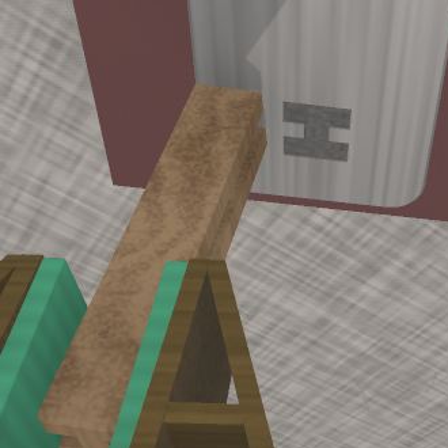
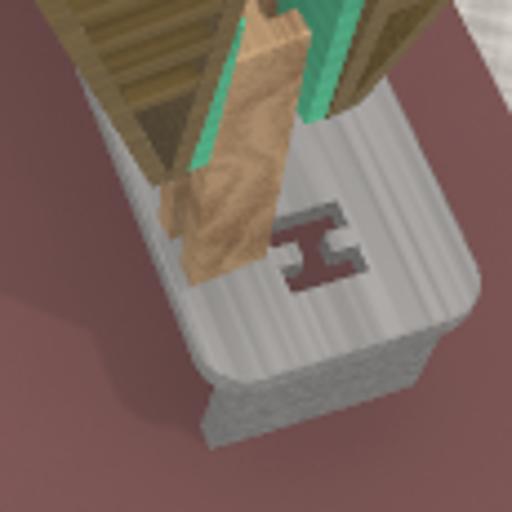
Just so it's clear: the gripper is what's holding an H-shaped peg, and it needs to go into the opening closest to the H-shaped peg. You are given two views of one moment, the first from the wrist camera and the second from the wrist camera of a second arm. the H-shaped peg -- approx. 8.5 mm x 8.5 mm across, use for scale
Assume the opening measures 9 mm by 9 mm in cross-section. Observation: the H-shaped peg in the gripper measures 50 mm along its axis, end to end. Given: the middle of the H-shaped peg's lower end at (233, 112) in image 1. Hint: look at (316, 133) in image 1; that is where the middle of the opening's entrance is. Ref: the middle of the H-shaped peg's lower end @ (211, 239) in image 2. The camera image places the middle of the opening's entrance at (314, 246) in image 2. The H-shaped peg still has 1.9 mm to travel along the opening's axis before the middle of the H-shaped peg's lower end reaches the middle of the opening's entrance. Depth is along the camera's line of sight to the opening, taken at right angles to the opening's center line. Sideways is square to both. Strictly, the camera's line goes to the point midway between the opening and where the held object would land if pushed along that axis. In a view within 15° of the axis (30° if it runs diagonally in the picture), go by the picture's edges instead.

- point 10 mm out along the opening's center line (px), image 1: (308, 181)
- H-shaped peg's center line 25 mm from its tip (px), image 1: (175, 251)
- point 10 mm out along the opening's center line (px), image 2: (331, 201)
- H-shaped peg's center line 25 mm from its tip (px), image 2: (226, 137)
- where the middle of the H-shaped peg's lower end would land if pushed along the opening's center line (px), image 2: (209, 247)
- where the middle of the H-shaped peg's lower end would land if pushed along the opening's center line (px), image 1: (235, 104)

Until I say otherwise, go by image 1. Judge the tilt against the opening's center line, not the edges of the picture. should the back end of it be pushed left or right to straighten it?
right

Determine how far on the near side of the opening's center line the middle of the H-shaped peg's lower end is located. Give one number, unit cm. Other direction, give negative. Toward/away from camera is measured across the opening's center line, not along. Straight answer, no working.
0.1

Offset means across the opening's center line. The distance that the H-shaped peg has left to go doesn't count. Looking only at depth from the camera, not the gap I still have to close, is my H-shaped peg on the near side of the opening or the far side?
It's on the near side.

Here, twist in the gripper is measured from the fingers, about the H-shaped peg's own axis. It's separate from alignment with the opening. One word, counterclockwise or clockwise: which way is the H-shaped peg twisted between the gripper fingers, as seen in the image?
clockwise

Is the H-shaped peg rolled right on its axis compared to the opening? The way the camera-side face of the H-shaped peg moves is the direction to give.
no

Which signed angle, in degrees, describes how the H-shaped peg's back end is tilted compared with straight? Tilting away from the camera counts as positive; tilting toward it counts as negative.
+4°

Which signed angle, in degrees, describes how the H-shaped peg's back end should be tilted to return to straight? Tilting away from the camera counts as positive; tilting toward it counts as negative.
-4°

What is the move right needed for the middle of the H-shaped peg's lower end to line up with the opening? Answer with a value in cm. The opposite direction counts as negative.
1.1

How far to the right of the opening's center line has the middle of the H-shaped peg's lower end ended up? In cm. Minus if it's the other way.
-1.1

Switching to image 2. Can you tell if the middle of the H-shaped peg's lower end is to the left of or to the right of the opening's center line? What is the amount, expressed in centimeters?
1.1 cm left

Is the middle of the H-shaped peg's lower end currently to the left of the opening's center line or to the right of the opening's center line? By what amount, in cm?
1.1 cm left
